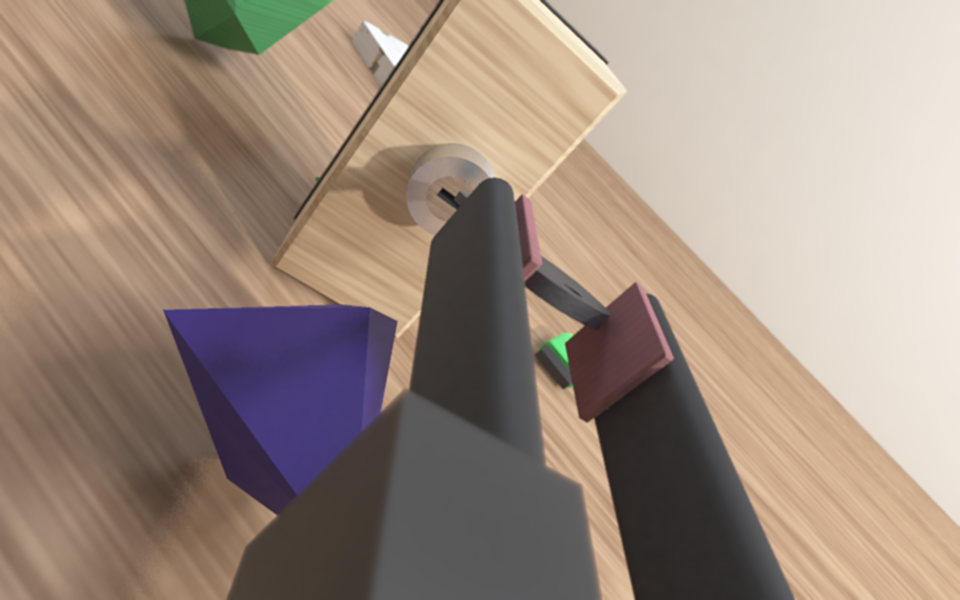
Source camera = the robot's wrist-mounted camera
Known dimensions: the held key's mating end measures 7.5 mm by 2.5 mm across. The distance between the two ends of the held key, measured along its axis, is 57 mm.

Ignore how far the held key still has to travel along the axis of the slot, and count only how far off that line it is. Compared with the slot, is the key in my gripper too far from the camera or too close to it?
It's too close to the camera.

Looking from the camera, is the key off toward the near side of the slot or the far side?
Near side

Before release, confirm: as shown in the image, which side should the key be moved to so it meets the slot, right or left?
Left

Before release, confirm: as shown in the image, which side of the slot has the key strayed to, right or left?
Right

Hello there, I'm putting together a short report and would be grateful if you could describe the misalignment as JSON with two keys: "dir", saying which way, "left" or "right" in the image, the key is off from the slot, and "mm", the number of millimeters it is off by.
{"dir": "right", "mm": 3.0}

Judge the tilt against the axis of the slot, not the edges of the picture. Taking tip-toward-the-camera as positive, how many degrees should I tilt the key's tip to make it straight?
5.5 degrees

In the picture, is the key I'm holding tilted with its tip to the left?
Yes

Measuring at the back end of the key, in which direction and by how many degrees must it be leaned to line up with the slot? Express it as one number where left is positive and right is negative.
+22.1°
